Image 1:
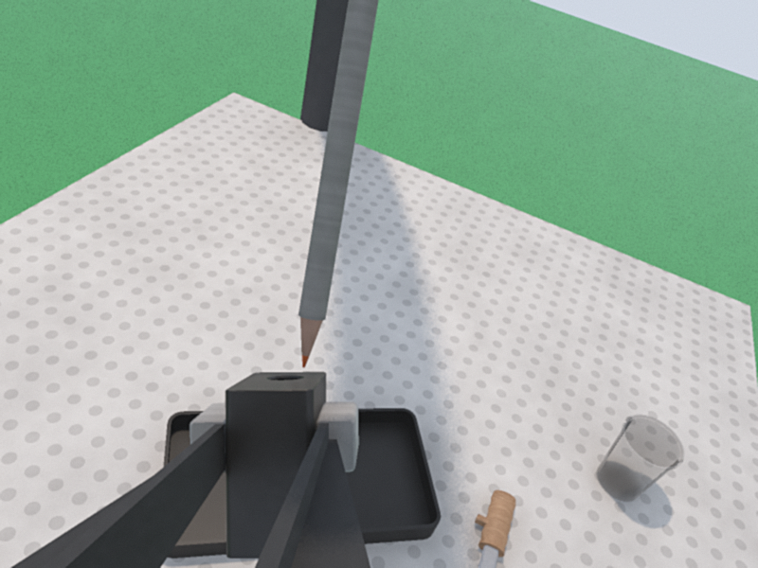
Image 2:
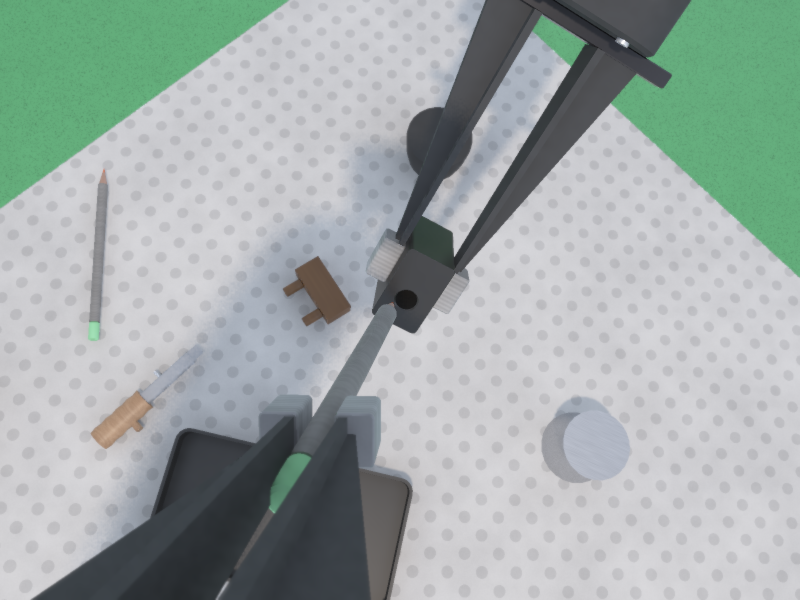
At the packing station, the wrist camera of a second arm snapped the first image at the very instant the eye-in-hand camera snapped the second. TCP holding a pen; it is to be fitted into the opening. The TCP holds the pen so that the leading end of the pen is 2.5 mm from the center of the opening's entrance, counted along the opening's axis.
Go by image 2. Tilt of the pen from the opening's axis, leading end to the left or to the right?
Right
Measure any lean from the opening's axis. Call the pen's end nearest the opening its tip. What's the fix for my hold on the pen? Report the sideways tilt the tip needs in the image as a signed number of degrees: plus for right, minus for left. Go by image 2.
-7°
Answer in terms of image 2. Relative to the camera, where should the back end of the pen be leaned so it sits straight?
Away from the camera
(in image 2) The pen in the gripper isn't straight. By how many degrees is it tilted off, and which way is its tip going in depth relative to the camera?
12°, tip away from the camera
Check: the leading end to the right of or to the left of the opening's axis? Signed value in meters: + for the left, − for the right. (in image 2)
0.005
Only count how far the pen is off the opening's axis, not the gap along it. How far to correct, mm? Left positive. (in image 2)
-5 mm
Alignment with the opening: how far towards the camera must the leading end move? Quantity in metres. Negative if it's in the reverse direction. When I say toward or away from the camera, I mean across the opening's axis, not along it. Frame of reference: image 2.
0.001
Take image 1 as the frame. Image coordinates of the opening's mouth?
(285, 377)
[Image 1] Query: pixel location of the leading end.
(303, 367)
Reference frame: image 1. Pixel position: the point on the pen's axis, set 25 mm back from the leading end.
(317, 280)
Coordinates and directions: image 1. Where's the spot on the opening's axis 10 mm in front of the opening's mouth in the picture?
(285, 341)
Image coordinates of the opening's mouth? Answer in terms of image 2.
(406, 300)
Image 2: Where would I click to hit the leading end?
(392, 303)
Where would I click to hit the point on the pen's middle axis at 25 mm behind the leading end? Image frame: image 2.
(382, 321)
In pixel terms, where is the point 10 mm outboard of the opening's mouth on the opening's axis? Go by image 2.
(405, 312)
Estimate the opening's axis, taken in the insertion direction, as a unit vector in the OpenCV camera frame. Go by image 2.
[0.05, -0.48, 0.87]
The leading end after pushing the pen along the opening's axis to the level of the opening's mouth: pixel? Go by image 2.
(393, 300)
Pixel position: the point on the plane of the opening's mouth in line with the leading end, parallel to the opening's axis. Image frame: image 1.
(303, 376)
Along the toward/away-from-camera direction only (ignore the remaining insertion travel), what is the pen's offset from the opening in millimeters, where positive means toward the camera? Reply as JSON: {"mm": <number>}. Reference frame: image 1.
{"mm": -2}
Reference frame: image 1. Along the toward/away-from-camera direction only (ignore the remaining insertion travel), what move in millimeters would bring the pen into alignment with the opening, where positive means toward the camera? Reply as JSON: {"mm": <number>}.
{"mm": 2}
